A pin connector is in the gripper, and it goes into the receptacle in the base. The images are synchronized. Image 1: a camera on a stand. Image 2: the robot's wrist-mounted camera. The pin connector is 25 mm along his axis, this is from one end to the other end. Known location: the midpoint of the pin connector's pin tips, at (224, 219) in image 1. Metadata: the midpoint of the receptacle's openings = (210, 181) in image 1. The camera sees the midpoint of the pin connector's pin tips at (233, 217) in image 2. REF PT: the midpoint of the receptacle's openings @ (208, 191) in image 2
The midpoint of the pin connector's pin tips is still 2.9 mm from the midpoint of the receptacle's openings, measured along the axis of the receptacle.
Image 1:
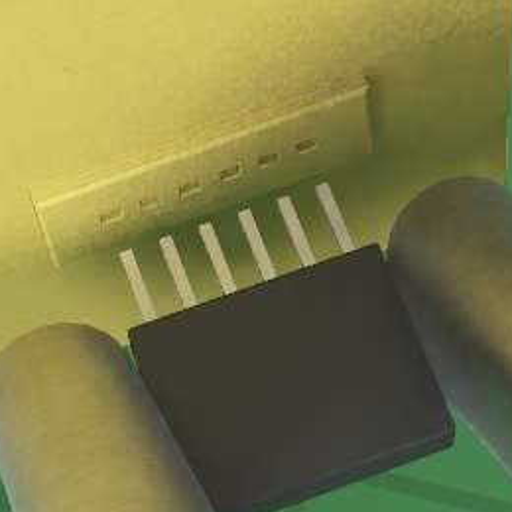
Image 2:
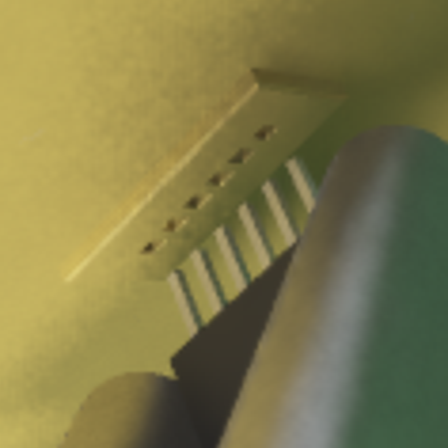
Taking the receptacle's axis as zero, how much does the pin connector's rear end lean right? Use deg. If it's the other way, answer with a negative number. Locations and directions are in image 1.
-1

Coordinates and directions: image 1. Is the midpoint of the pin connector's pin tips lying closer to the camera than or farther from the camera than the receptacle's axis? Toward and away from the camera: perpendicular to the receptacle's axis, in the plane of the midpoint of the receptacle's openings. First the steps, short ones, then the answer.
Image 1: leading end at (224, 219), receptacle at (210, 181)
Image 2: leading end at (233, 217), receptacle at (208, 191)
Let g be the gap along the axis, d the offset away from image 1's camera, and s the offset to the right in image 1
s ≈ -0.2 mm
In image 1 it looks 3.5 mm out along the axis: 0.89 g + 0.47 d = 3.5
In image 2 it looks 1.2 mm across the axis (right is positive): 0.73 d + 0.68 s = 1.2
Solving: g = 3.0 mm, d = 1.8 mm
Answer: farther

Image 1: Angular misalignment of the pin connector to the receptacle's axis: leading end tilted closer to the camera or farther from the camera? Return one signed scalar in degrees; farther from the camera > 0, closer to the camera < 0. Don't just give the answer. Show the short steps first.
If it were straight, the pin connector would be seen about 63° from end-on
It's seen about 66° from end-on
Its rear end leans 66 - 63 = 3° farther from the camera, so its leading end points closer to the camera
Answer: -3

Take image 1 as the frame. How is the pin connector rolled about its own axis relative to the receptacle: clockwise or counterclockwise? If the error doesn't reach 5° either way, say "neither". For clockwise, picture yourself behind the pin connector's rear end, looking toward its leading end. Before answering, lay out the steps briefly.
Across its leading end, its midline runs from (119, 255) to (327, 184)
Matched to the receptacle, that would run from (120, 256) to (327, 183)
So it's rolled about 1° clockwise
Answer: neither
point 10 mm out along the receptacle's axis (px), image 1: (251, 280)
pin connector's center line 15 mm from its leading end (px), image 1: (285, 375)
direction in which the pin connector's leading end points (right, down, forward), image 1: [-0.36, -0.84, 0.39]
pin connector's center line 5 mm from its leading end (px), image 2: (252, 263)
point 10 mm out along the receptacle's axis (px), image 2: (243, 282)
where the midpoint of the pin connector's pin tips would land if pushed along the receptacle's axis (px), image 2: (223, 192)
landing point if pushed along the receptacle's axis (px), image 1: (212, 191)

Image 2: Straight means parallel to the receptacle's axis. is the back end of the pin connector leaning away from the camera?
yes

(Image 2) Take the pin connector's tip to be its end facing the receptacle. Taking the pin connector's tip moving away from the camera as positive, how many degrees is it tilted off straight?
-3°

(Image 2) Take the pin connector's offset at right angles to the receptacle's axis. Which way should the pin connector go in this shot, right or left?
It should go left.

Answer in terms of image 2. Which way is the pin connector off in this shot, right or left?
It's off to the right.
